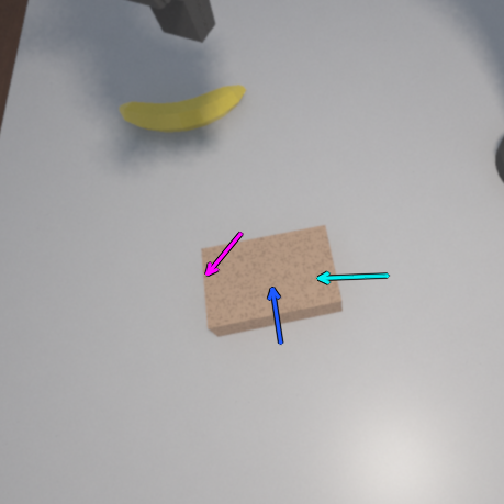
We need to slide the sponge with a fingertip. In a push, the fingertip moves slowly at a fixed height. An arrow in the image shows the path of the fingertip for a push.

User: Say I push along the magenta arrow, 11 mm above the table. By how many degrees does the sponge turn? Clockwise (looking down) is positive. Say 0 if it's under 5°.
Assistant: -23

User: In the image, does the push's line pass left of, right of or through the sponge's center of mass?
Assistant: Left of it

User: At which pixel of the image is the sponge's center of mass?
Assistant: [272, 280]

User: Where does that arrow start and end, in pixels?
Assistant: From [240, 233] to [207, 273]
